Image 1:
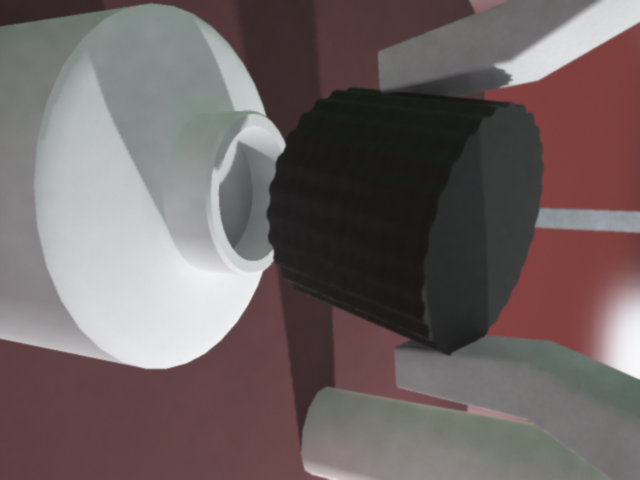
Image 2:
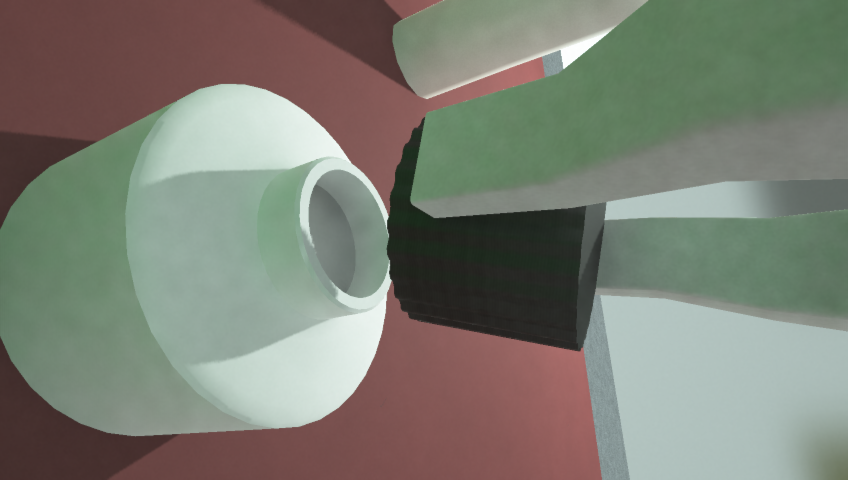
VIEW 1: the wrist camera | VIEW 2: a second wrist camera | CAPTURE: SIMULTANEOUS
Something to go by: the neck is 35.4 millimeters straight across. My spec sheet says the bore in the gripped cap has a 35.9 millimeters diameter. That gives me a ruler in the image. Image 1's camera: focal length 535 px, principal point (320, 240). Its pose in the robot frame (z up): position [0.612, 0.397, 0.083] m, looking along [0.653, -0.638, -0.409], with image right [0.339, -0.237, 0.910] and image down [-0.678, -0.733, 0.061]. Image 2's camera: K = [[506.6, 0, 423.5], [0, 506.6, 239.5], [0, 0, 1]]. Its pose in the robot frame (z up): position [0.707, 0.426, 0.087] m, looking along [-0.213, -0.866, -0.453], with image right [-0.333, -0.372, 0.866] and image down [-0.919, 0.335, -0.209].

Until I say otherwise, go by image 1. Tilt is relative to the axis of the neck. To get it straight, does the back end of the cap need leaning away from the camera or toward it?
Away from the camera
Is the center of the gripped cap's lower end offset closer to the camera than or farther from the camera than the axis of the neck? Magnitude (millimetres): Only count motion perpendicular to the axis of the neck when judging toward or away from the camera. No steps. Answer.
closer, 2 mm
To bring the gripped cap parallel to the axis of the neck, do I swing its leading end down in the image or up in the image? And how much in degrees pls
down, 10°
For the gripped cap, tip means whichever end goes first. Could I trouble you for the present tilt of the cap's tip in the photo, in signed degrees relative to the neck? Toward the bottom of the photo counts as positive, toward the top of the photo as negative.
-10°
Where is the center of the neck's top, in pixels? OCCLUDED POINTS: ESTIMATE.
(257, 194)
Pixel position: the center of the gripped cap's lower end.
(343, 196)
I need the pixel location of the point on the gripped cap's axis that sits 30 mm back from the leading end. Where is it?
(486, 233)
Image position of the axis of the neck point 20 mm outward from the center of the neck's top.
(343, 197)
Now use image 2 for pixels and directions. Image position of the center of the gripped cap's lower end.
(434, 218)
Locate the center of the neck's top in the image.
(353, 232)
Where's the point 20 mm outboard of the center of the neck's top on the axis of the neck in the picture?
(432, 211)
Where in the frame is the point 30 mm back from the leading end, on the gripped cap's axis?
(590, 234)
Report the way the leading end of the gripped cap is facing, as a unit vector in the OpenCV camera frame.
[-0.91, -0.11, 0.39]
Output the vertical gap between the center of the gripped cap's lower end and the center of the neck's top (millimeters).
21 mm
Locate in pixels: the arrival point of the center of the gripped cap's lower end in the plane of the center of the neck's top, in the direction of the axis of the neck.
(352, 239)
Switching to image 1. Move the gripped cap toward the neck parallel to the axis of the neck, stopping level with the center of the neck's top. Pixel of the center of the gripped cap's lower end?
(253, 193)
